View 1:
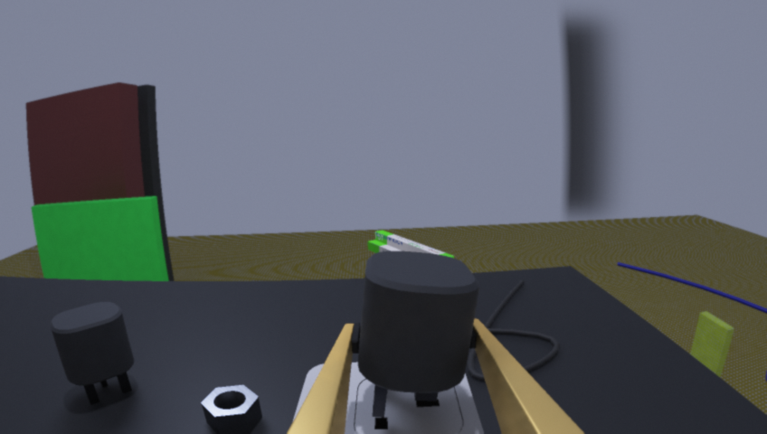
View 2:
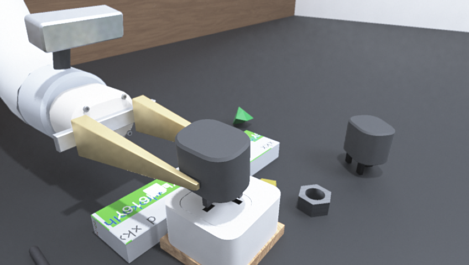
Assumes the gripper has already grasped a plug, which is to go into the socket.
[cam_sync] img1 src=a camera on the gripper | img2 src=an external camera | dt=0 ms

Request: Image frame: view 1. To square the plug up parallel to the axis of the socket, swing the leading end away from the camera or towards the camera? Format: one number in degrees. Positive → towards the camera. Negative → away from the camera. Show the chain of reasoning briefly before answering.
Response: Leading end at x=404, y=397
50 mm back along its center line: x=420, y=266
If it were straight, that would be at x=402, y=268
The difference has a component of 2.8 px away from the camera
At about 0.98 px/mm, that's 2.8 / 0.98 = 2.9 mm
Its upper end leans asin(2.9 / 50) = 3° that way, so its leading end points towards the camera
Final answer: -3
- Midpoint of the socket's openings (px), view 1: x=407, y=404
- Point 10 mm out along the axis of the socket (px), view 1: x=407, y=382
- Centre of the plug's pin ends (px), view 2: x=216, y=197
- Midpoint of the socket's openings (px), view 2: x=215, y=202
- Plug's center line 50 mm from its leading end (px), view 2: x=212, y=137
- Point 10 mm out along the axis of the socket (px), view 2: x=215, y=190
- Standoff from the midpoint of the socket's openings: 3.4 mm
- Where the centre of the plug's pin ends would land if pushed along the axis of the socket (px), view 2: x=216, y=201
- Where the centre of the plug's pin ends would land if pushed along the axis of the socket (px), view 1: x=404, y=405
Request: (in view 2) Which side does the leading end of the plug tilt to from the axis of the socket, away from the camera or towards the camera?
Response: Away
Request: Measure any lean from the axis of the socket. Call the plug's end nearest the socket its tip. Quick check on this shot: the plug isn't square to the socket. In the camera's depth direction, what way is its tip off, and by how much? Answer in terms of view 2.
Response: Away from the camera, 7°
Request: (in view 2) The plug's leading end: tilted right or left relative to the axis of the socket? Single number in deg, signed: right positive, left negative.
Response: +2
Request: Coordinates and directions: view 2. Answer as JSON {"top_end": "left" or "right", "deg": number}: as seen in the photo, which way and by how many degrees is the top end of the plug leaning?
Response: {"top_end": "left", "deg": 2}
